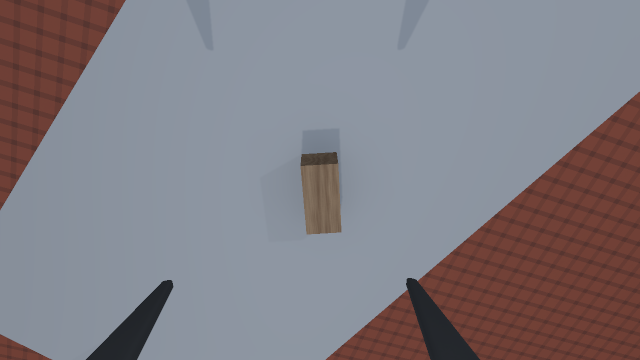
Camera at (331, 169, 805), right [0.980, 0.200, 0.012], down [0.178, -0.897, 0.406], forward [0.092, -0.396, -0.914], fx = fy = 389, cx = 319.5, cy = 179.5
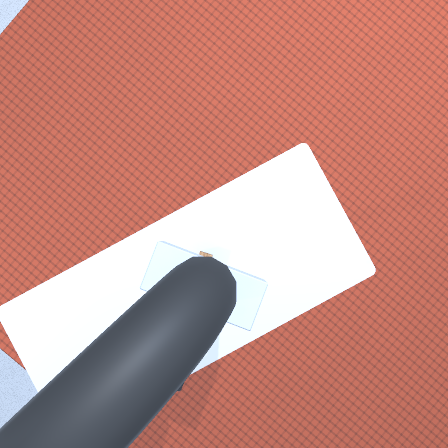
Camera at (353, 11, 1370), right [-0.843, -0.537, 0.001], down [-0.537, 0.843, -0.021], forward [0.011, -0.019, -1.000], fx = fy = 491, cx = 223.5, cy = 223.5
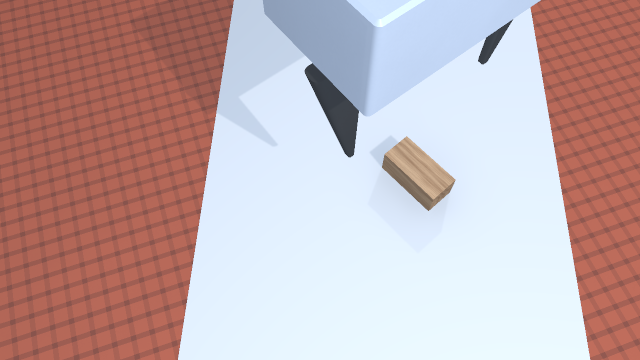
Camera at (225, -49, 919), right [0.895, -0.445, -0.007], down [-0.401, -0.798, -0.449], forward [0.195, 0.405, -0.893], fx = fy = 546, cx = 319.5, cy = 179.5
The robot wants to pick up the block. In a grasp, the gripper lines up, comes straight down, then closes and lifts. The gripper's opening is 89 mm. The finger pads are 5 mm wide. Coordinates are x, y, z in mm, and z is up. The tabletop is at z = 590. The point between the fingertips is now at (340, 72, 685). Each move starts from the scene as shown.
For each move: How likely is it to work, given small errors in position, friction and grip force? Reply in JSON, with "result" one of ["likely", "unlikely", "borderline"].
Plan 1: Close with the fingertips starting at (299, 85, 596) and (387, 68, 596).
{"result": "likely"}
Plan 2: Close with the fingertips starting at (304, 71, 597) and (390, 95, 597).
{"result": "likely"}
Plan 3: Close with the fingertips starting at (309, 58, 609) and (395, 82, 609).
{"result": "borderline"}
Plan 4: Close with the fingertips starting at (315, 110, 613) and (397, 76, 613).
{"result": "unlikely"}
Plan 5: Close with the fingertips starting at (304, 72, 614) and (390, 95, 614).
{"result": "unlikely"}
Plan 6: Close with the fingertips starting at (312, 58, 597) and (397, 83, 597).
{"result": "likely"}
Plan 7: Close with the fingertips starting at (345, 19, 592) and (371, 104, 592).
{"result": "unlikely"}
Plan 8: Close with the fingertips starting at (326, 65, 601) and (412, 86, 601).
{"result": "likely"}
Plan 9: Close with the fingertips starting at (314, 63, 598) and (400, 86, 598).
{"result": "likely"}
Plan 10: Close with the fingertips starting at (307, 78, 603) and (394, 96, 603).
{"result": "likely"}
